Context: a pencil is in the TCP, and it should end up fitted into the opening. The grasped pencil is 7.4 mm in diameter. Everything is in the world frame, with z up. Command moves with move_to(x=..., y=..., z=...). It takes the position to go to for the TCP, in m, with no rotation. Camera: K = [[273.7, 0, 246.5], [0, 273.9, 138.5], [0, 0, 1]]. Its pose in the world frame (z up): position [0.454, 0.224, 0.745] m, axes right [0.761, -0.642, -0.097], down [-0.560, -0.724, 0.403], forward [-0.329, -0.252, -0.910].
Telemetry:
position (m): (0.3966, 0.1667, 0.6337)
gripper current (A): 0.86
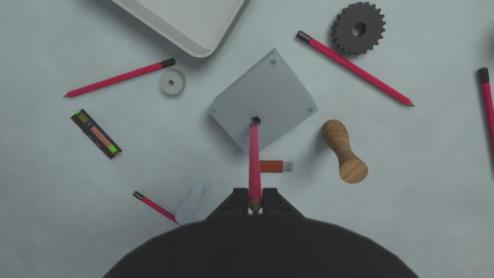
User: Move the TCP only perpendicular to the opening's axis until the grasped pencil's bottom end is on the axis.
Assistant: move_to(x=0.3985, y=0.1664, z=0.6337)
